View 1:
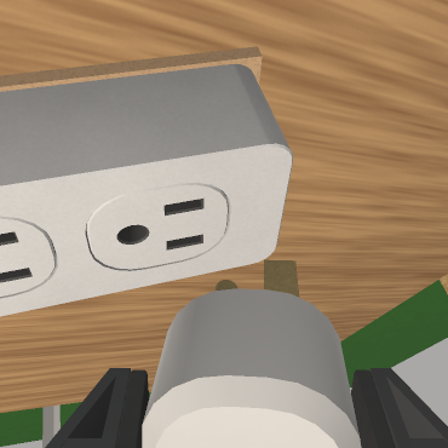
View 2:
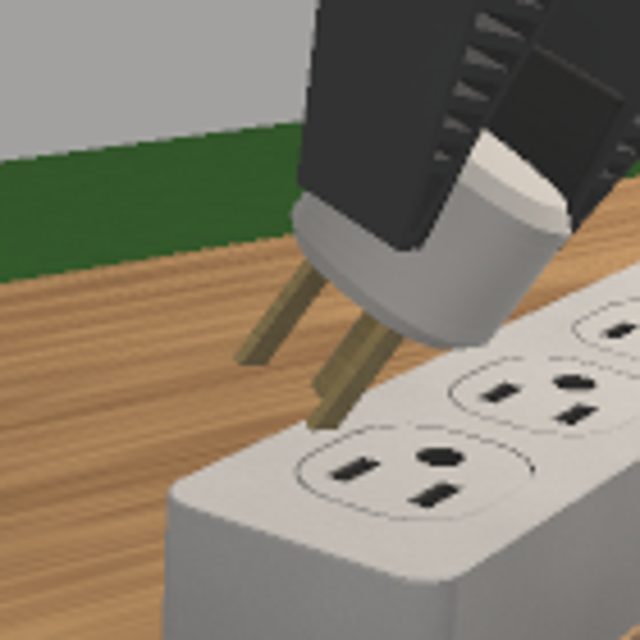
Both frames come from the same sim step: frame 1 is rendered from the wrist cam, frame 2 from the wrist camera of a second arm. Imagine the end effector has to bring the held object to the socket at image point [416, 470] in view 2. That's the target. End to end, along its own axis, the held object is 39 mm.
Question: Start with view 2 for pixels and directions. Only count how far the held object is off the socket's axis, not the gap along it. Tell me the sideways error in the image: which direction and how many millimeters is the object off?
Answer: Left, 15.0 mm
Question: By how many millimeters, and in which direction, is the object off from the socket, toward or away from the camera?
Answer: 10.7 mm toward the camera
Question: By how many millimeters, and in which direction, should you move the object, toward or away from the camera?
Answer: 10.7 mm away from the camera
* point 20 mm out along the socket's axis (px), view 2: [425, 327]
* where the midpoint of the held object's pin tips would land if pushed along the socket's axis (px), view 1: [237, 232]
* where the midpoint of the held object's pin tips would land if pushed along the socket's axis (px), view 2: [297, 498]
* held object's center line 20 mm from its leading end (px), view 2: [396, 269]
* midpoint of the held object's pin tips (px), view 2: [303, 395]
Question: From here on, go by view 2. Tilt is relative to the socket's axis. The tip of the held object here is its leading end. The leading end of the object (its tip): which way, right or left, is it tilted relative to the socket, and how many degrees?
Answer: Left, 32°
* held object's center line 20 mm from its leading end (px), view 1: [252, 365]
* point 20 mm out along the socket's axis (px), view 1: [177, 322]
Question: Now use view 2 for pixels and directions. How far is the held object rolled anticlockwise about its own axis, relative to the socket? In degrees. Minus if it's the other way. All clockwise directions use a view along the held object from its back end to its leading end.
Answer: 2
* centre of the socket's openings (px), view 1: [161, 229]
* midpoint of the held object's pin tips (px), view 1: [255, 289]
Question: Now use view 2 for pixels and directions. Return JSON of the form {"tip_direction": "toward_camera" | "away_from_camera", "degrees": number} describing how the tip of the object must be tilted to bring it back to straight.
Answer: {"tip_direction": "away_from_camera", "degrees": 2}
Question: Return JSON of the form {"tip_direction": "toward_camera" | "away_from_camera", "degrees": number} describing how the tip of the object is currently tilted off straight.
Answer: {"tip_direction": "toward_camera", "degrees": 2}
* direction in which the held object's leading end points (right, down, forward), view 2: [-0.59, 0.79, 0.13]
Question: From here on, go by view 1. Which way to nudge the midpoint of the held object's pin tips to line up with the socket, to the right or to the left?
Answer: left
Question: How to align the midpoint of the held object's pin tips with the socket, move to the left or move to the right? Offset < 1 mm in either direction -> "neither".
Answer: left
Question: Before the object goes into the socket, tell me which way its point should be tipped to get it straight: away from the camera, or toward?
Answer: Toward
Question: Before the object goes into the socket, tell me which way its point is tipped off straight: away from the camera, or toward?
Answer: Away
